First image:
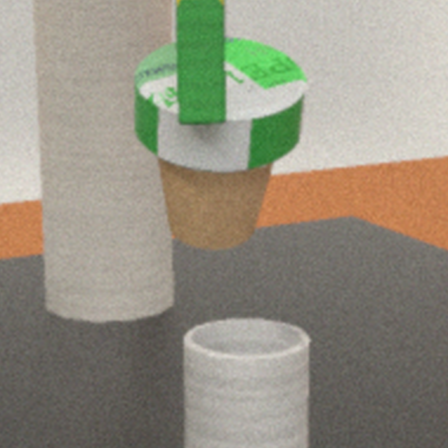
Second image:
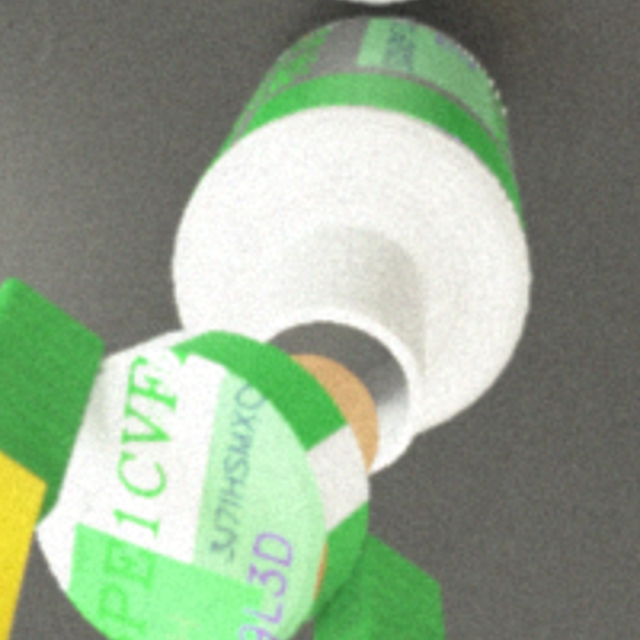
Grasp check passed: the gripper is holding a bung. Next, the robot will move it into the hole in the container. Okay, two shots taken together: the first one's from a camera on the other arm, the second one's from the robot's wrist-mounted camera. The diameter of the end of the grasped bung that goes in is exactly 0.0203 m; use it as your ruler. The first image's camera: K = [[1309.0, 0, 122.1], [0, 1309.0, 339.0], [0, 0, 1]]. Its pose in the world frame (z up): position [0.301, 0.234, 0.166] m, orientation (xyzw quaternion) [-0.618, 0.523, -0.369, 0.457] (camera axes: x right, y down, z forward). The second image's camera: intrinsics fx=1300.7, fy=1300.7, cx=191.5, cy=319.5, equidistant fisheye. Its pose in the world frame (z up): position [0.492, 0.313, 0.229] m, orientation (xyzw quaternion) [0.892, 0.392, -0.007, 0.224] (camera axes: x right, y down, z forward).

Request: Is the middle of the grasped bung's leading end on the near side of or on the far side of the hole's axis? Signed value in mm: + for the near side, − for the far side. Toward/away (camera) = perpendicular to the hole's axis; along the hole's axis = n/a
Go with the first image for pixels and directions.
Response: +5.1
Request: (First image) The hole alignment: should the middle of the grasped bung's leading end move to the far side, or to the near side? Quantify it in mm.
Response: far side, 5.1 mm
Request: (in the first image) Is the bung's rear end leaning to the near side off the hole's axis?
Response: yes
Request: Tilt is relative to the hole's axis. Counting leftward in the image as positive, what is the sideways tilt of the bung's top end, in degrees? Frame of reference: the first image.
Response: -3°
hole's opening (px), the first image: (246, 336)
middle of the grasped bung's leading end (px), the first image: (211, 224)
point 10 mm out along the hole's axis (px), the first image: (246, 285)
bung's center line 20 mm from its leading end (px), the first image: (217, 126)
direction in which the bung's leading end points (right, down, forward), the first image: [-0.01, 0.78, 0.63]
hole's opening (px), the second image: (326, 398)
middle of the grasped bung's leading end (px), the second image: (309, 428)
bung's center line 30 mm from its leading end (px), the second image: (164, 519)
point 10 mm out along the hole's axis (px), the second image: (317, 438)
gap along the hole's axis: 22.8 mm
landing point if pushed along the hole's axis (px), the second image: (329, 337)
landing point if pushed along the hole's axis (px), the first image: (212, 345)
